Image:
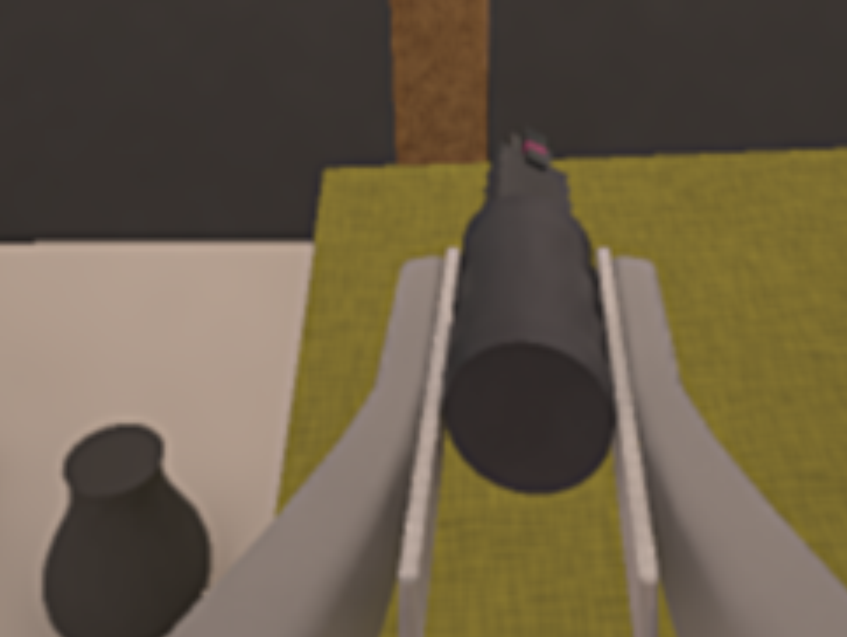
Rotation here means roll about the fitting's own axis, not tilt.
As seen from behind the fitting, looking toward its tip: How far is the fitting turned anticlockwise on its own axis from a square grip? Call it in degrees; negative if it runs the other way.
-26
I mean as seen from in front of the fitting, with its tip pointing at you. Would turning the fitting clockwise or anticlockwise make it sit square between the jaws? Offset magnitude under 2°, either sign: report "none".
clockwise
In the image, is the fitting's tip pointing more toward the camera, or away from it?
away
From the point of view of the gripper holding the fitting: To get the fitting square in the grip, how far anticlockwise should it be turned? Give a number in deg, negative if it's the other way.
+26
